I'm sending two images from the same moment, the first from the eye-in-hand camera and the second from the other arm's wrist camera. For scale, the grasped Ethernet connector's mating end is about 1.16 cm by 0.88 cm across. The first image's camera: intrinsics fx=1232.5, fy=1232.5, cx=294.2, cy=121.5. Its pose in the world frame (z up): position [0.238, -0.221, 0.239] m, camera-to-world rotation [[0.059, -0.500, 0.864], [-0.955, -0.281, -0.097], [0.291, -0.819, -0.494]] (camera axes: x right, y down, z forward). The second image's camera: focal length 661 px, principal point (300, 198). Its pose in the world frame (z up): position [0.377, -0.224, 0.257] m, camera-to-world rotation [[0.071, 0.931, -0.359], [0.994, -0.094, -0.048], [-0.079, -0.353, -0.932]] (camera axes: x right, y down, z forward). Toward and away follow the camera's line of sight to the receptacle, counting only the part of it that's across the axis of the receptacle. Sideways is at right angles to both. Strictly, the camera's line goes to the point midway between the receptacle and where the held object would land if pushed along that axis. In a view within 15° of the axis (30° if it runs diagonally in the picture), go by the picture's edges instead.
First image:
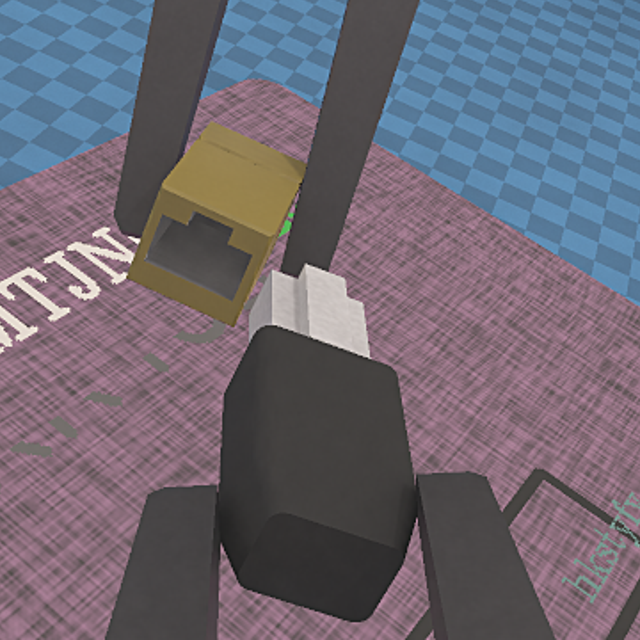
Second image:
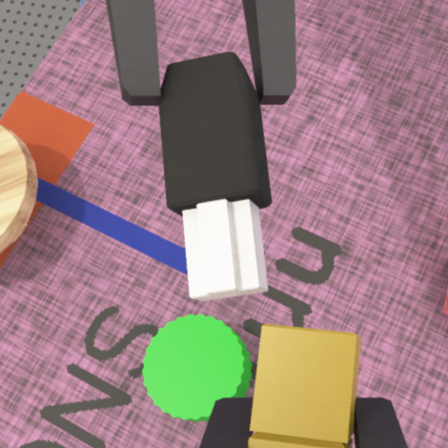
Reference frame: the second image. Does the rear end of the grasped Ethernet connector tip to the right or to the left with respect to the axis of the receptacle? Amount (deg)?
13° left

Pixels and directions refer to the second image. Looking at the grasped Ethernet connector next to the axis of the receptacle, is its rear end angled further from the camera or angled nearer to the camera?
Further

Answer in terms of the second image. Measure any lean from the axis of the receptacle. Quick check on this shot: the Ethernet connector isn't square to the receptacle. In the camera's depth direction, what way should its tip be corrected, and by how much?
Away from the camera, 2°

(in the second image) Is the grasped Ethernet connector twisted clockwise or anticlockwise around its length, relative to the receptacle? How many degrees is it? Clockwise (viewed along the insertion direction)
2° clockwise
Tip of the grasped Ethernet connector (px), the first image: (306, 307)
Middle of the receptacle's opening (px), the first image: (197, 258)
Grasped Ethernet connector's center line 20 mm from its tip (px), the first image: (311, 414)
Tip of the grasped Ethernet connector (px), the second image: (230, 294)
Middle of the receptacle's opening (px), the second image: (314, 330)
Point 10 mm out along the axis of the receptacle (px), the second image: (320, 269)
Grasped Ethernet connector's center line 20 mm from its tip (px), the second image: (218, 180)
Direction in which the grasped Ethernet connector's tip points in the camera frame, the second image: [0.13, 0.96, -0.25]
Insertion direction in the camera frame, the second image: [-0.11, 0.97, -0.22]
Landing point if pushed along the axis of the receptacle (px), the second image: (226, 320)
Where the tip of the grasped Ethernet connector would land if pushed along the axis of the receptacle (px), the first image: (312, 290)

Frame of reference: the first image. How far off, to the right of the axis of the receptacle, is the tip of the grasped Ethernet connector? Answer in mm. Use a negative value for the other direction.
+14.2
